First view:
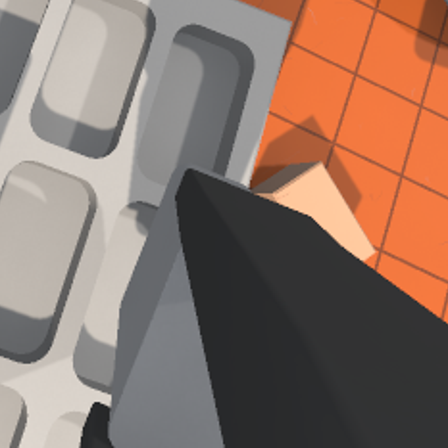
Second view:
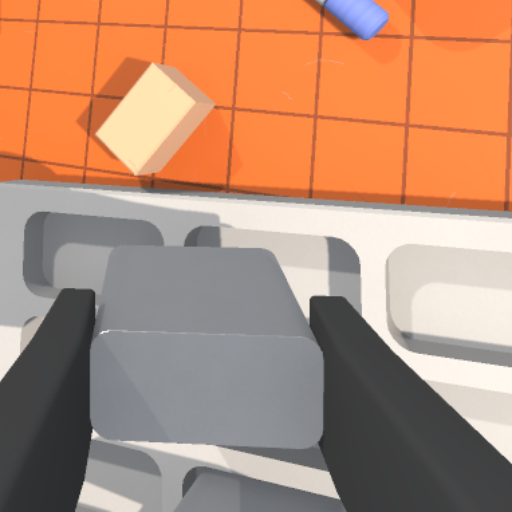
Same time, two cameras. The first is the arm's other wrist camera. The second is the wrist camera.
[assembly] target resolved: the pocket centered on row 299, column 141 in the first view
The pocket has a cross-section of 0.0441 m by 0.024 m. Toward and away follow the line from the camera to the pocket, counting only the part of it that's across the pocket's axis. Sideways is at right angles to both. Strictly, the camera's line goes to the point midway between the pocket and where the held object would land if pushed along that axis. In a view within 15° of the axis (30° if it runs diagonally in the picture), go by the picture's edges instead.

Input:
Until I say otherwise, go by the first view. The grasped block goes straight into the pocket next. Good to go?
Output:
Not yet. Tilt the grasped block's rear end 21° toward the top of the picture and 9° to the far side, pivoting on its leading end. Move the grasped block 12.7 mm toward the bottom of the picture. Then slide it straight in.
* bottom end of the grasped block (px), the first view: [185, 254]
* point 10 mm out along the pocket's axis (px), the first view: [152, 304]
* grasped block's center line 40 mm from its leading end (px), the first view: [197, 344]
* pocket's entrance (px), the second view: [267, 280]
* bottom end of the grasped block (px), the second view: [192, 286]
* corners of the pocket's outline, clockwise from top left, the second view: [183, 223], [359, 239], [362, 345], [183, 318]
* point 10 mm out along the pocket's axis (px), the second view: [257, 288]
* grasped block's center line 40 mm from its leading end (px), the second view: [203, 373]
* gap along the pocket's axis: 20.5 mm
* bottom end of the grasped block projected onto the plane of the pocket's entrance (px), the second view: [217, 270]
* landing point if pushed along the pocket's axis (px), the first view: [160, 248]

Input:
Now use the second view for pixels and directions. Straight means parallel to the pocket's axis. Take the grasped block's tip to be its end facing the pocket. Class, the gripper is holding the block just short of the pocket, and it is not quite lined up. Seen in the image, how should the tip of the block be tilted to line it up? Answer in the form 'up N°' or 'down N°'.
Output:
down 9°

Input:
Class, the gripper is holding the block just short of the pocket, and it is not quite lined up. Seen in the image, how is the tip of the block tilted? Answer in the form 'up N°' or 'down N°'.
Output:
up 9°
